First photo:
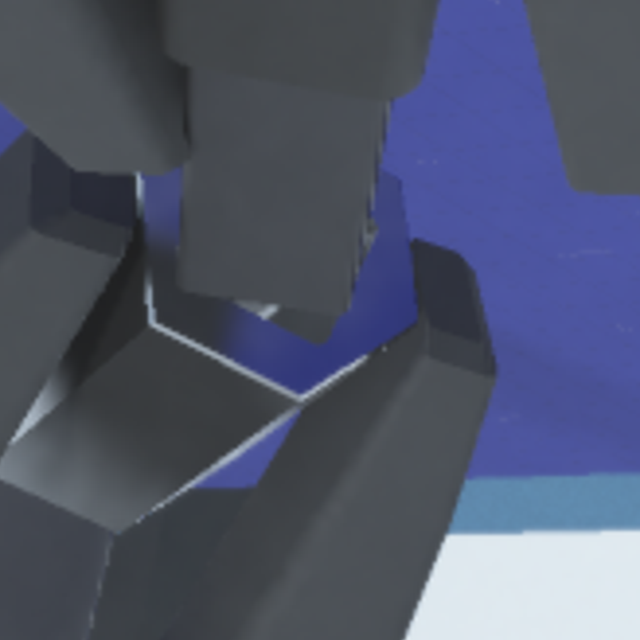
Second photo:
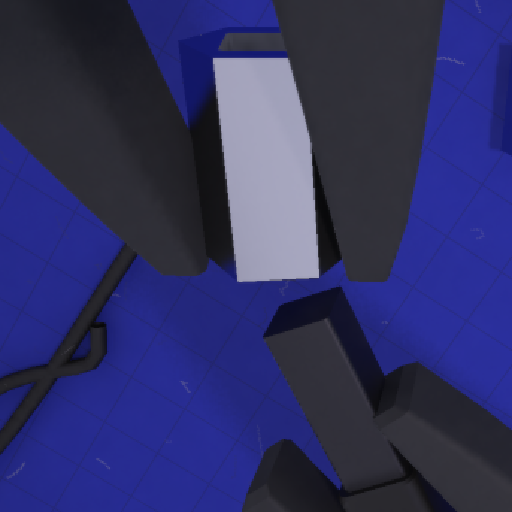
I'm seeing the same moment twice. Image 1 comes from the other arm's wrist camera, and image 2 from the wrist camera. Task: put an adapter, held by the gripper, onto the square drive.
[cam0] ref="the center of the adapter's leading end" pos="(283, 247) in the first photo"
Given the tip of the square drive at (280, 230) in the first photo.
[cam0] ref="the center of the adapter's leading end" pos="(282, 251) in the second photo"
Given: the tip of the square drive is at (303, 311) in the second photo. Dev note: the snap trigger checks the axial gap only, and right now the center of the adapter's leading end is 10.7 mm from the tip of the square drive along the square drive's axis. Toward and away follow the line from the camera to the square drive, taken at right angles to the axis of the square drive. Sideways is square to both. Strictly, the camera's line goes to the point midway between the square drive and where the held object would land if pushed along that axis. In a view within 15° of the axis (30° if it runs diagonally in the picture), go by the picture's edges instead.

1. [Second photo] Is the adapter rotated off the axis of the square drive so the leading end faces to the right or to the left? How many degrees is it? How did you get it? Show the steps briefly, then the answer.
Leading end at (282, 251)
30 mm back along its center line: (269, 90)
If it were straight, that would be at (205, 98)
The difference has a component of 60.1 px to the right
At about 6.21 px/mm, that's 60.1 / 6.21 = 9.7 mm
Its back end leans asin(9.7 / 30) = 19° that way, so its leading end points to the left
=> 19 degrees left
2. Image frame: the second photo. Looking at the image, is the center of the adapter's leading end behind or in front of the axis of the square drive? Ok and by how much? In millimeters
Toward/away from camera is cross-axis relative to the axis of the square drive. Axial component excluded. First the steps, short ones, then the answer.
The second photo: leading end at (282, 251), square drive at (303, 311)
The first photo: leading end at (283, 247), square drive at (280, 230)
Let g be the gap along the axis, d the offset away from the second photo's camera, and s the offset to the right in the second photo
s ≈ 1.5 mm
In the second photo it looks 11.3 mm out along the axis: 0.93 g + 0.37 d = 11.3
In the first photo it looks 1.3 mm out along the axis: 0.44 g - 0.78 d - 0.45 s = 1.3
Solving: g = 10.7 mm, d = 3.5 mm
=> 3.5 mm behind
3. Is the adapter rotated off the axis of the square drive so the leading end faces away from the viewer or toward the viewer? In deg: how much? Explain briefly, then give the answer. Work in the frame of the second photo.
If it were straight, the adapter would be seen about 73° from end-on
It's seen about 64° from end-on
Its back end leans 73 - 64 = 9° toward the viewer, so its leading end points away from the viewer
=> 9 degrees away
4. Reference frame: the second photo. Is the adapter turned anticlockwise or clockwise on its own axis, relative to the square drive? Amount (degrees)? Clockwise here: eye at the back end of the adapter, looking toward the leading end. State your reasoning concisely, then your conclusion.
Across its leading end, its midline runs from (209, 255) to (353, 248)
Matched to the square drive, that would run from (213, 249) to (352, 254)
So it's rolled about 11° anticlockwise
=> 11 degrees anticlockwise
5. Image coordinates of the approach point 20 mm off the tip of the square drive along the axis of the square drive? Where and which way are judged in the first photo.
(267, 334)
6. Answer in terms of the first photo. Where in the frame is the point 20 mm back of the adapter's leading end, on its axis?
(186, 329)
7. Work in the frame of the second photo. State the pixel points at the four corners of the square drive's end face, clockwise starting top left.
(280, 304), (342, 285), (328, 318), (261, 339)
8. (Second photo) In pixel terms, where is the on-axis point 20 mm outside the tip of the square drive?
(254, 215)
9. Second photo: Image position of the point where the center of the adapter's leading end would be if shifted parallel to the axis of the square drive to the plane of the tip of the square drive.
(307, 301)
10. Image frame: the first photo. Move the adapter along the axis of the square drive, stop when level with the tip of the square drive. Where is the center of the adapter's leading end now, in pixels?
(291, 187)
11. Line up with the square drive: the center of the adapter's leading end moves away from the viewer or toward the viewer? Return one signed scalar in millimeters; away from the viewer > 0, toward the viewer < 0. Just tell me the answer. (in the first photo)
-3.8
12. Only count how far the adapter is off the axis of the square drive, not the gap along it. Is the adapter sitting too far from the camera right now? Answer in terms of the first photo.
Yes
